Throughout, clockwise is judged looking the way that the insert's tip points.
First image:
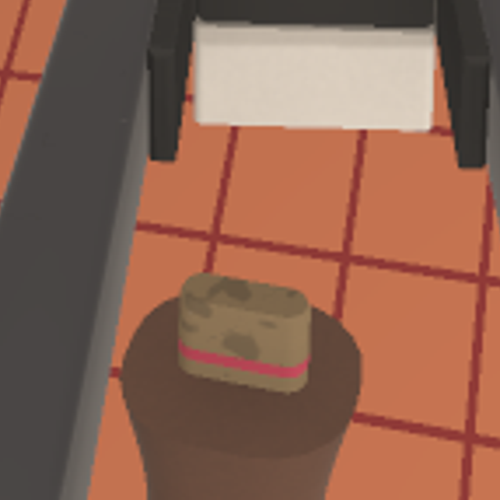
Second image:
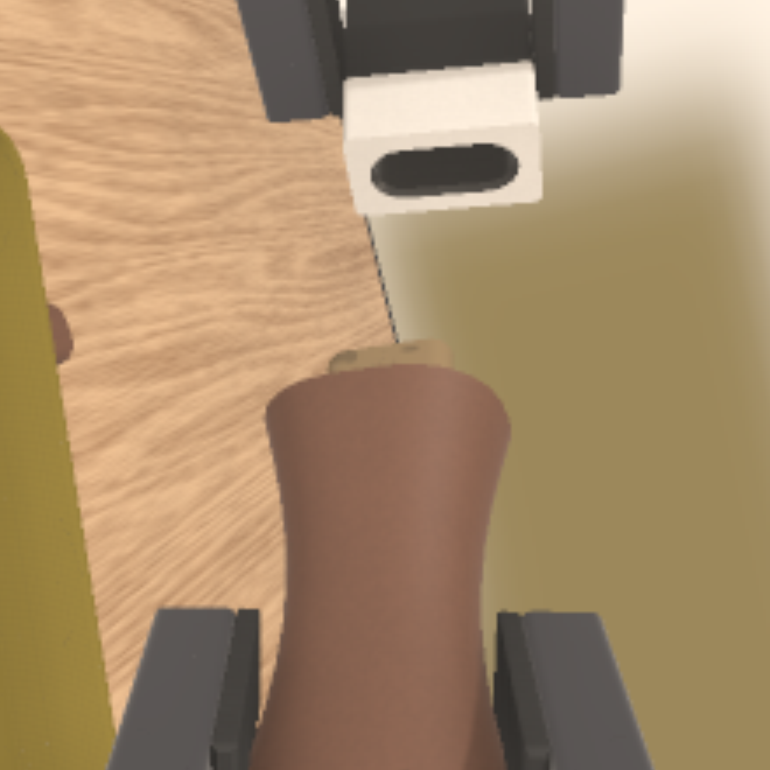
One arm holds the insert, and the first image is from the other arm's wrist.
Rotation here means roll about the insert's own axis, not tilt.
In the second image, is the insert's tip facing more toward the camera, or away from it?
Away

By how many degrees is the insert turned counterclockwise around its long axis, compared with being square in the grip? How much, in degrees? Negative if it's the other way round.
18

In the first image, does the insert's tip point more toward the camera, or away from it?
Toward
